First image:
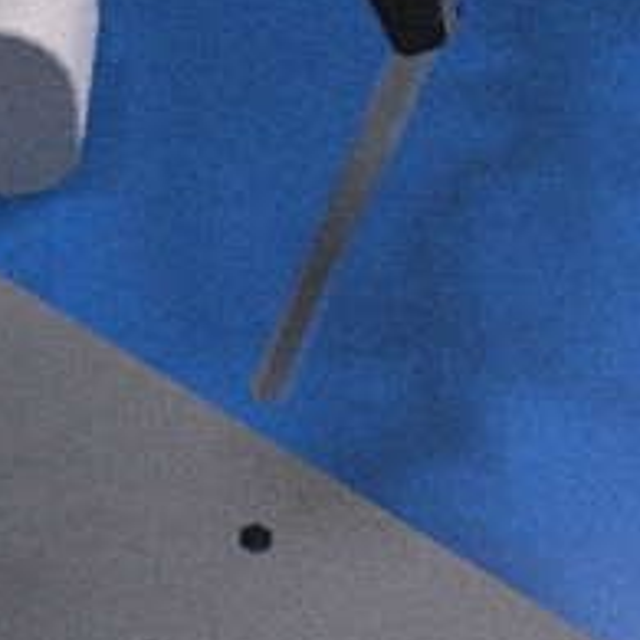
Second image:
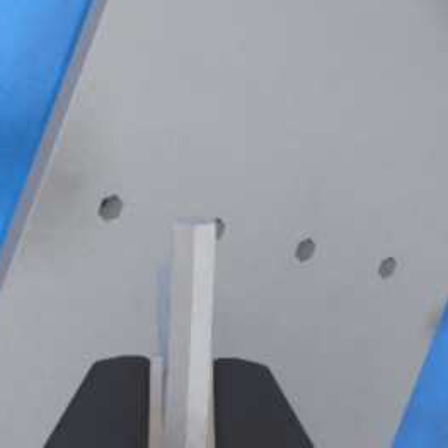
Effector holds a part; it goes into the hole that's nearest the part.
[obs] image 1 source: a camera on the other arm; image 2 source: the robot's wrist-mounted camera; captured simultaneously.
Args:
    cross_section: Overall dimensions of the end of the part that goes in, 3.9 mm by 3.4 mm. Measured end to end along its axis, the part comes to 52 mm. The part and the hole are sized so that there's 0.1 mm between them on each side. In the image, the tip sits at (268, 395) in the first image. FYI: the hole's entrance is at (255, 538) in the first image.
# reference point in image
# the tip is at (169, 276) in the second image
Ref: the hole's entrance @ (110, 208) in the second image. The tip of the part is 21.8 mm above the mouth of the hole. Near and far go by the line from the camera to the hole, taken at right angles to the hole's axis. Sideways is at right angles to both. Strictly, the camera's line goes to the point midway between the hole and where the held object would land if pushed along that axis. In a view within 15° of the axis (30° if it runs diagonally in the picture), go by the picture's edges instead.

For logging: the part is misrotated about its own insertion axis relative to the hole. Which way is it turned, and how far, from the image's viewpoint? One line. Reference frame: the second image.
counterclockwise 18 degrees
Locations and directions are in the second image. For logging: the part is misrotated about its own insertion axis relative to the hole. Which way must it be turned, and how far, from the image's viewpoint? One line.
clockwise 18 degrees
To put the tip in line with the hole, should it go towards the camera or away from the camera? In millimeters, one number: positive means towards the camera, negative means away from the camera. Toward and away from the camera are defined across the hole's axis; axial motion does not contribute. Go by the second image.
-2.0
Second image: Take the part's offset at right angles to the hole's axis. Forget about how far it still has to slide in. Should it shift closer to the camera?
No
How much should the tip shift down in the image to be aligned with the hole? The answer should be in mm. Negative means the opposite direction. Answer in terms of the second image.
-2.1
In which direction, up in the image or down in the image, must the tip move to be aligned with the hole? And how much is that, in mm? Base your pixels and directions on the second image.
up, 2.1 mm
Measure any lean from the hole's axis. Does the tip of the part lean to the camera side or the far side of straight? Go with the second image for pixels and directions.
It leans to the far side, by 29°.
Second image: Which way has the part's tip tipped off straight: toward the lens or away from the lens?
Away from the lens, by 29°.
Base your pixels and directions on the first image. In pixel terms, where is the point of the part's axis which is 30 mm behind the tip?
(387, 110)
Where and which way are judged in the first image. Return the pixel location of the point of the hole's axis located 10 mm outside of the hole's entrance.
(258, 487)
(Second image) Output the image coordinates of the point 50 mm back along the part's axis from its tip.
(185, 433)
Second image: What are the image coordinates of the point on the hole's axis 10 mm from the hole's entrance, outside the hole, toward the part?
(145, 235)
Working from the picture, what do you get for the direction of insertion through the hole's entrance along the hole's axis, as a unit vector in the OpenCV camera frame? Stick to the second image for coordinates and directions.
[-0.52, -0.24, 0.82]
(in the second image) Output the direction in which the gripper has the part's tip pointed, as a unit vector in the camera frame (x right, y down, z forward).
[-0.05, -0.06, 1.00]
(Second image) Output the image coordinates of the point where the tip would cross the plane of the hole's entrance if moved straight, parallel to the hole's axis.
(91, 212)
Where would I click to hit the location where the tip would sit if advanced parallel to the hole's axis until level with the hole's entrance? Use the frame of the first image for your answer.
(261, 516)
